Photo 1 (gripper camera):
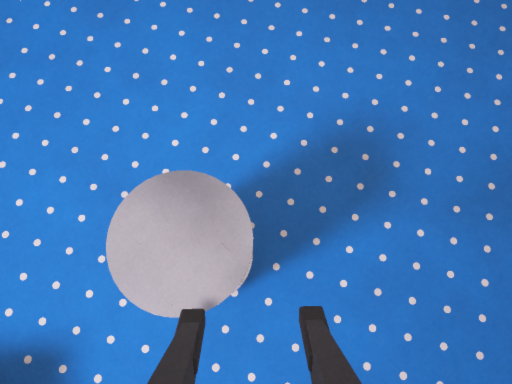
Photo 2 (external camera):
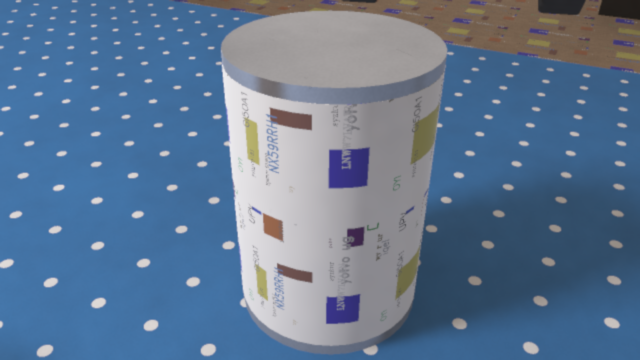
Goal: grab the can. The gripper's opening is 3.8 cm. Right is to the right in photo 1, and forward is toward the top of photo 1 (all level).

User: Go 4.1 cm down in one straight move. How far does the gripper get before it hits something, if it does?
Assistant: About 2.5 cm
